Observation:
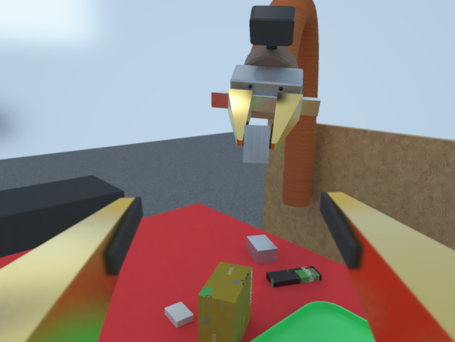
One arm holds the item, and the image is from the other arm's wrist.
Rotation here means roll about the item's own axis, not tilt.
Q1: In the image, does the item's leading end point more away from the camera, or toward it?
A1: toward

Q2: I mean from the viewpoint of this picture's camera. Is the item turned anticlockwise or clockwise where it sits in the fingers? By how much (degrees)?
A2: 3° anticlockwise

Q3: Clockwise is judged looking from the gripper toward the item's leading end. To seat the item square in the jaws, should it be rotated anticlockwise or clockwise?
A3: anticlockwise

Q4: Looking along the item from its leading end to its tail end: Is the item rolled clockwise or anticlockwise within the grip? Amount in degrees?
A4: 3° anticlockwise

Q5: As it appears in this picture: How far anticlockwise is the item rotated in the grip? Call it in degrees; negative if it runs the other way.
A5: +3
